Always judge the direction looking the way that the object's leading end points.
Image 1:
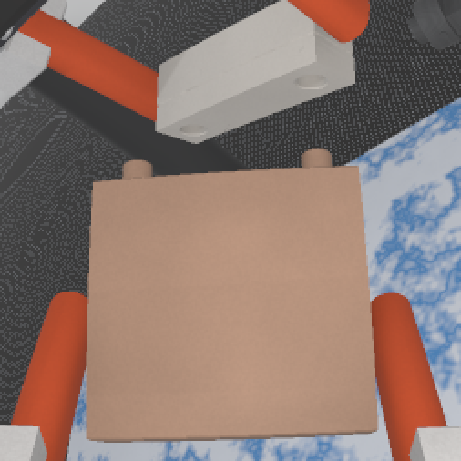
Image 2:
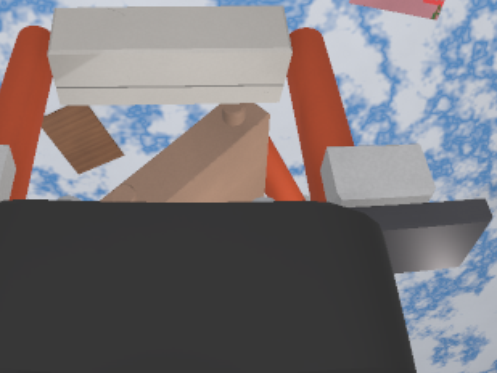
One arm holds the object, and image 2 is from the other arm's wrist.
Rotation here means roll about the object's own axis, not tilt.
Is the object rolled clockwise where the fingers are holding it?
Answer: No

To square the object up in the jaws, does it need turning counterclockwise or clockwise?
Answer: Clockwise

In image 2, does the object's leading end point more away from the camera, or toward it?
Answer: Toward
